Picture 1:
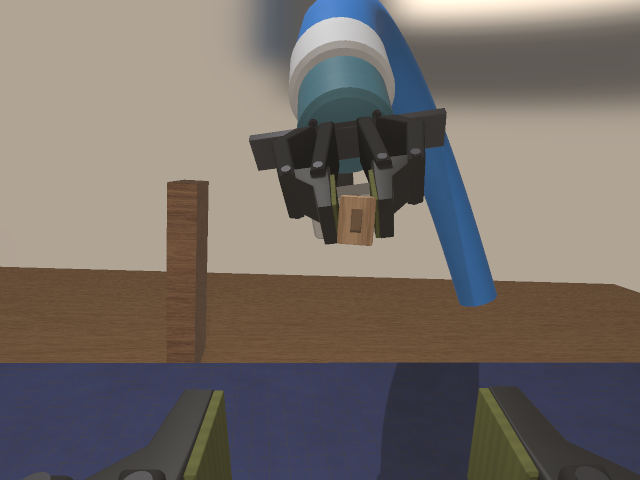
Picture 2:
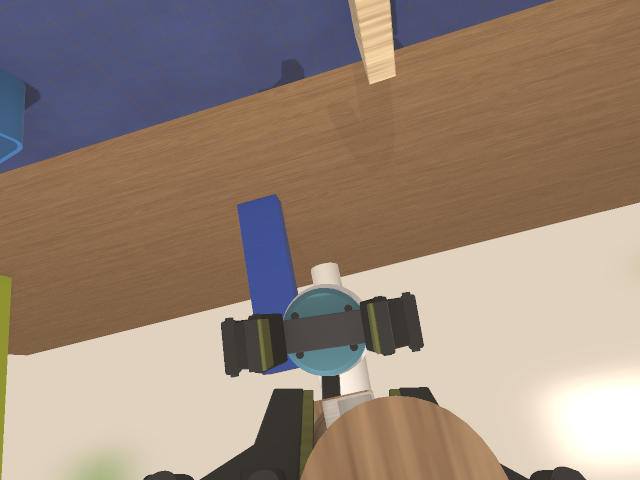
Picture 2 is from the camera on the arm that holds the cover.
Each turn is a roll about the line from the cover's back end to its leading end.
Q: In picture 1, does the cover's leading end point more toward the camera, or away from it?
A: Toward
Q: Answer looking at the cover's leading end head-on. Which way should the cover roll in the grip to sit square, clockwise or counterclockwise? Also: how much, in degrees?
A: 11° counterclockwise
